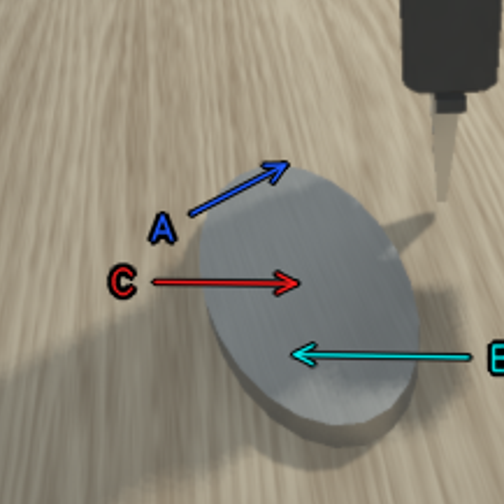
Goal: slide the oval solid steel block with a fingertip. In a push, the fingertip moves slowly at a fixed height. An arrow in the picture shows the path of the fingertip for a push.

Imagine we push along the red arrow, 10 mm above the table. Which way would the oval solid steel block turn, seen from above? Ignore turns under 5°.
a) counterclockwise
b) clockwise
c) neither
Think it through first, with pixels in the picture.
The push goes from (154, 282) to (295, 283).
In the picture, it goes mostly right.
The center of mass is at (304, 286).
The push's line passes through the center of mass.
Pushing right, through the center of mass, slides it with almost no turn.
Answer: c
